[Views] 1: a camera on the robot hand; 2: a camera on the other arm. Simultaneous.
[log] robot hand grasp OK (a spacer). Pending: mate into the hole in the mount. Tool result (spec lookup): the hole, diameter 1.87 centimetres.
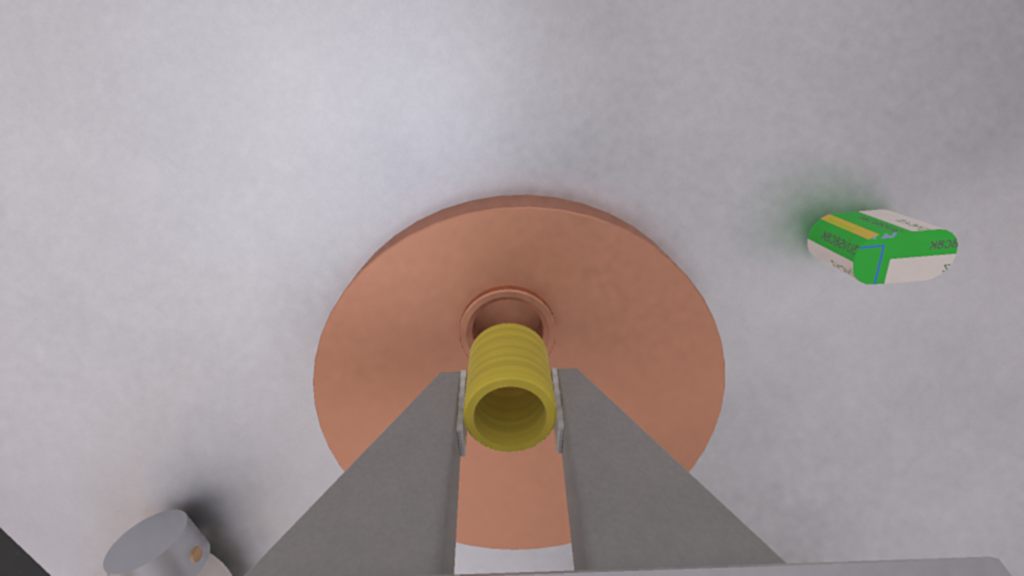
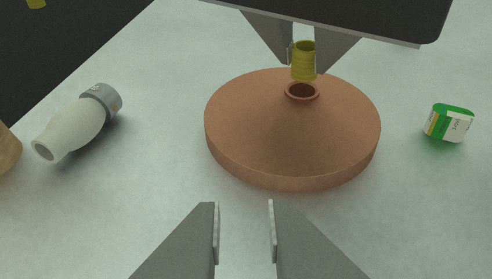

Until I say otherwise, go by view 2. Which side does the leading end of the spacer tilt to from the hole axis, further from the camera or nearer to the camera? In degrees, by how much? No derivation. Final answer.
0°

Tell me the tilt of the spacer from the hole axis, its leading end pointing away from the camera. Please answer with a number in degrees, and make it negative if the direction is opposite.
0
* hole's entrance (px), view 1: (507, 334)
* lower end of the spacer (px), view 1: (508, 357)
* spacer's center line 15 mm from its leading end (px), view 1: (509, 396)
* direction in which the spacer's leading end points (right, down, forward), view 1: [-0.02, -0.40, 0.92]
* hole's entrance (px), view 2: (302, 88)
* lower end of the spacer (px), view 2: (303, 75)
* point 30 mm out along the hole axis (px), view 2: (306, 50)
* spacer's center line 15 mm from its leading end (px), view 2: (305, 55)
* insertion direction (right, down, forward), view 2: [0.02, 0.74, 0.67]
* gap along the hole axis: 11.2 mm
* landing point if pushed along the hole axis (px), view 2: (302, 88)
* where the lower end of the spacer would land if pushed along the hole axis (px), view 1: (507, 334)
